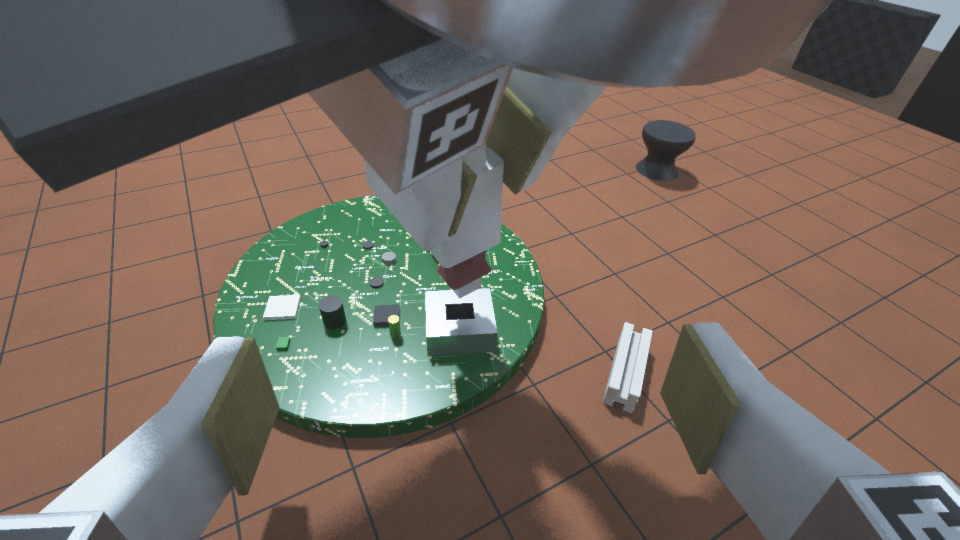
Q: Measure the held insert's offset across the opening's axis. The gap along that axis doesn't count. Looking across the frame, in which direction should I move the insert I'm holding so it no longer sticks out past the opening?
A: To the left.
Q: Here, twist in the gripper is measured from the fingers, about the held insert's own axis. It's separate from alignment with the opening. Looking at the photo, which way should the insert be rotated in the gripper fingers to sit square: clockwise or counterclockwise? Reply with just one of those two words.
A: counterclockwise
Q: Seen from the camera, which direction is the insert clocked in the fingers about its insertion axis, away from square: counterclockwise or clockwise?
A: clockwise
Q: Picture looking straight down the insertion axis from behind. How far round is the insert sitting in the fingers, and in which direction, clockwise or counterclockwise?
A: 10° clockwise
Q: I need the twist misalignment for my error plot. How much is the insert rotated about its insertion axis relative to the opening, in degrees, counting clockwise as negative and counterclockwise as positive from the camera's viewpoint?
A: 28°
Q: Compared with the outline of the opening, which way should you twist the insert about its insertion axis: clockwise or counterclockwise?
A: Twist it clockwise.
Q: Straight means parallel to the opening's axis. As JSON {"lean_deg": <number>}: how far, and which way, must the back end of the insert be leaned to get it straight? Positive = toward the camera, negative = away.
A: {"lean_deg": -7}
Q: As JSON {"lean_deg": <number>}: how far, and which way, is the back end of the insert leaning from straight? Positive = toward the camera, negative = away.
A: {"lean_deg": 7}
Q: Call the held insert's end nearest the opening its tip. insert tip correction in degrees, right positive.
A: -3
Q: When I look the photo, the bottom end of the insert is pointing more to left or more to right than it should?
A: right
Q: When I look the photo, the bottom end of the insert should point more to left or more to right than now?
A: left
